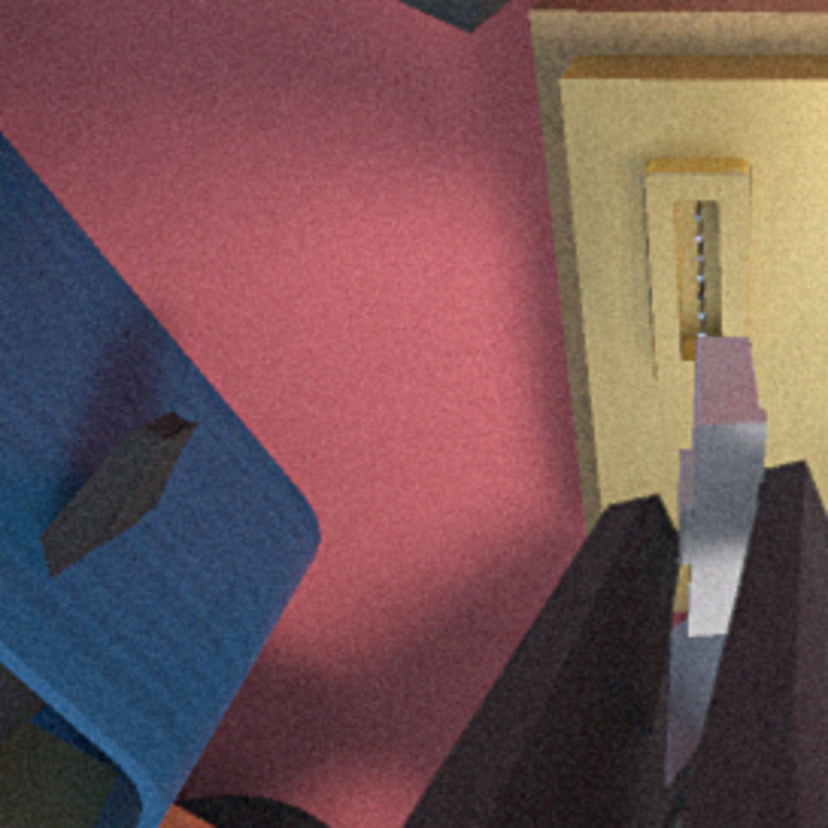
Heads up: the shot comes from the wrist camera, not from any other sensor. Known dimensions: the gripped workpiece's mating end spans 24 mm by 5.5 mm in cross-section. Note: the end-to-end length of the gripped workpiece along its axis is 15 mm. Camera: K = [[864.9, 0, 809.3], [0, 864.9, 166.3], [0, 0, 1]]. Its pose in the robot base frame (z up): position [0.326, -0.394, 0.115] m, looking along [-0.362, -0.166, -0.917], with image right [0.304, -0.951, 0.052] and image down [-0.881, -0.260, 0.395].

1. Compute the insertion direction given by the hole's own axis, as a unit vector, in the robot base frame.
[0.00, 0.00, -1.00]
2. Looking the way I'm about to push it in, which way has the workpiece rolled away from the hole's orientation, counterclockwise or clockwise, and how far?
Clockwise, 4°.
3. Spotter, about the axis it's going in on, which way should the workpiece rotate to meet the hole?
Counterclockwise
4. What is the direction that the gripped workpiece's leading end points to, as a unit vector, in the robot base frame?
[-0.02, 0.09, -1.00]
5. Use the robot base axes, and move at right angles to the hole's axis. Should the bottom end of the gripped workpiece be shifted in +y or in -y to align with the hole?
+y
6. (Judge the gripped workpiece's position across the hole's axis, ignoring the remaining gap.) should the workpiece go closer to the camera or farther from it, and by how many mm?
closer to the camera, 2.7 mm
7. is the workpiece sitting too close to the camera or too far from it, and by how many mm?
too far from the camera, 2.7 mm
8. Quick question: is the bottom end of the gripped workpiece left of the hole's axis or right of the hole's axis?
right
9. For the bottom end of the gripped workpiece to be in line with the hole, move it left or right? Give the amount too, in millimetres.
3.8 mm left
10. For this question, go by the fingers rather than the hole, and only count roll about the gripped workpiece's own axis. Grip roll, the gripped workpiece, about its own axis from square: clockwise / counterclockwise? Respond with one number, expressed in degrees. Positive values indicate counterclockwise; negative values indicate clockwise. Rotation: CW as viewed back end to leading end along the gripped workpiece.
-22
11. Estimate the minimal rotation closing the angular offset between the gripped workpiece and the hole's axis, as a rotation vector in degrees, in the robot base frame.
[-5, -1, 0]
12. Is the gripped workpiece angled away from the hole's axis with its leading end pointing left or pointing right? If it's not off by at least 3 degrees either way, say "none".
left
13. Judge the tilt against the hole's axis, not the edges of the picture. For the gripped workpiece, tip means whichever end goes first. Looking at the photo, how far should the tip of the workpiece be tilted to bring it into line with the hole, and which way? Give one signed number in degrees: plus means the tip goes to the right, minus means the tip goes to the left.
5°
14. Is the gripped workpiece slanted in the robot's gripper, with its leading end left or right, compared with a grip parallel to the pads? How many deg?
8 degrees left
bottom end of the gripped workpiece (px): (717, 429)
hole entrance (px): (699, 284)
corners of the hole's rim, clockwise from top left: (672, 200), (719, 200), (723, 360), (680, 361)
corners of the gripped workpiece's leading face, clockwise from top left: (696, 334), (750, 334), (737, 513), (688, 515)
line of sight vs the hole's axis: 31 degrees
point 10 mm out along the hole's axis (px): (693, 327)
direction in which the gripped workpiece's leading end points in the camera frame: [-0.15, -0.39, 0.91]
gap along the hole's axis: 24.7 mm
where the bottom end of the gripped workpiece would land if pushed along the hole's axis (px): (726, 304)
